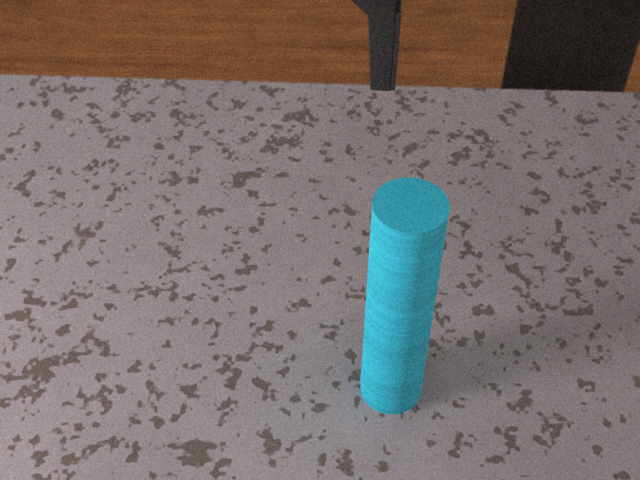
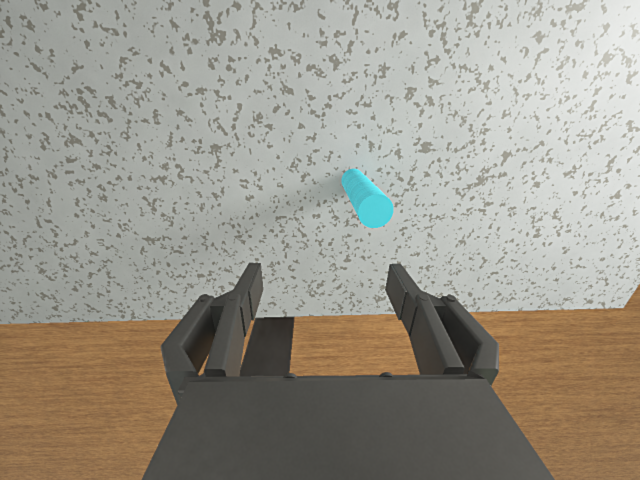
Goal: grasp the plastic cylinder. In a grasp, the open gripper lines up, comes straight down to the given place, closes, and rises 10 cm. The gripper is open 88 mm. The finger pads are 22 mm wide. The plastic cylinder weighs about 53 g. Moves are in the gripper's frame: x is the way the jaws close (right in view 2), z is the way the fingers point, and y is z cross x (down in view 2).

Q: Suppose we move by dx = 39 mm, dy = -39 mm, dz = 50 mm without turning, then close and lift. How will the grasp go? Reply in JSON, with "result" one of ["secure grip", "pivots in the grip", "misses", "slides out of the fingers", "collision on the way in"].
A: {"result": "secure grip"}
